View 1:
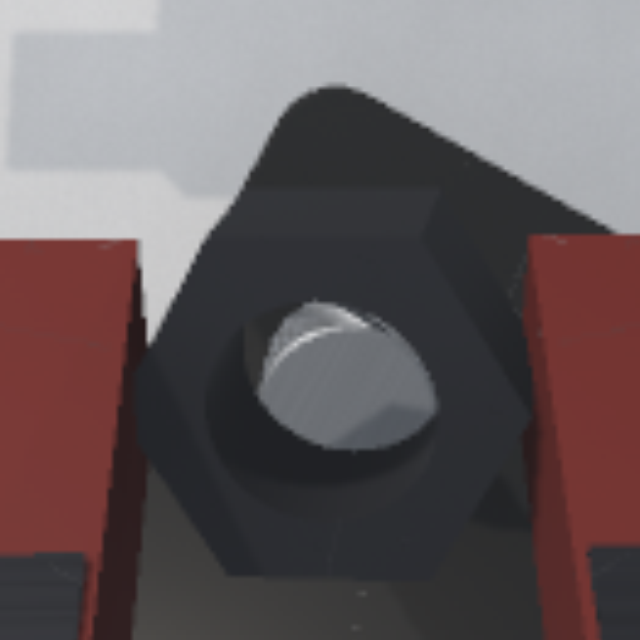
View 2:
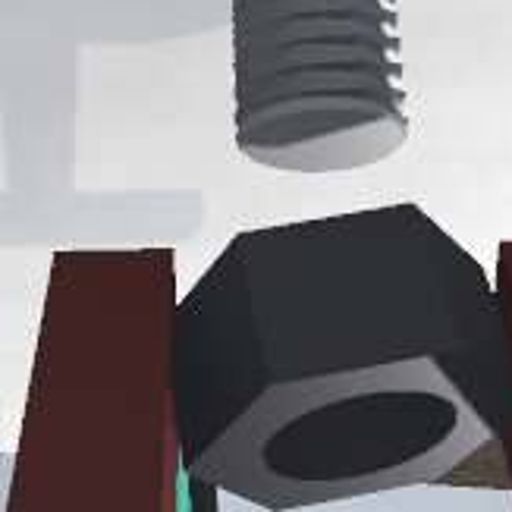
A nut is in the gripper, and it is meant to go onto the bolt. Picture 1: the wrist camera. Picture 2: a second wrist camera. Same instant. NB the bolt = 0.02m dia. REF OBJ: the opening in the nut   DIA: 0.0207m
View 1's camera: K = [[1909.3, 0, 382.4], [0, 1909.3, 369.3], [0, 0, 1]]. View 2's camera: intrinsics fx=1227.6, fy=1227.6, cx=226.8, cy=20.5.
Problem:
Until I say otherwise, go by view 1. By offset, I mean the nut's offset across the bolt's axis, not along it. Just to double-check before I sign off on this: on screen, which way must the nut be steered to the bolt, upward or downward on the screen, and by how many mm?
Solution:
Downward, 8.5 mm
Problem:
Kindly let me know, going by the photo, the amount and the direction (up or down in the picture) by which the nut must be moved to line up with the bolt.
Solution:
Down, 8.5 mm
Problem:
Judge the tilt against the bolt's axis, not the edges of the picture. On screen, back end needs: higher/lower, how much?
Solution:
Higher, 13°
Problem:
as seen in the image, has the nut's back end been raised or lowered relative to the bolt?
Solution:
it's been lowered.
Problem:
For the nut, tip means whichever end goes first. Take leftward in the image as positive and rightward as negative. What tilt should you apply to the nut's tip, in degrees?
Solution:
9°
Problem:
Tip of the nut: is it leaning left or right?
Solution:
Right.
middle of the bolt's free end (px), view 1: [346, 417]
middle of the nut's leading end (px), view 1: [349, 350]
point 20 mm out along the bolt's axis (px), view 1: [348, 446]
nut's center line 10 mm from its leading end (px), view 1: [333, 386]
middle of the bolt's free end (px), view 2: [321, 142]
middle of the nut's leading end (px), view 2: [323, 293]
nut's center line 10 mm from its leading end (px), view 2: [344, 375]
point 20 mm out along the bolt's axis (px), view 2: [332, 319]
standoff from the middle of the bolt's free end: 14.8 mm
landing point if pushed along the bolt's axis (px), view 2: [316, 170]
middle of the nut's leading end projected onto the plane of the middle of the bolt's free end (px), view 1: [347, 336]
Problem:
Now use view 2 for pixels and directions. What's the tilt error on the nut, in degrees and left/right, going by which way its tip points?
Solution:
10° left
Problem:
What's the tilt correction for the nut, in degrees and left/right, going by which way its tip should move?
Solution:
10° right
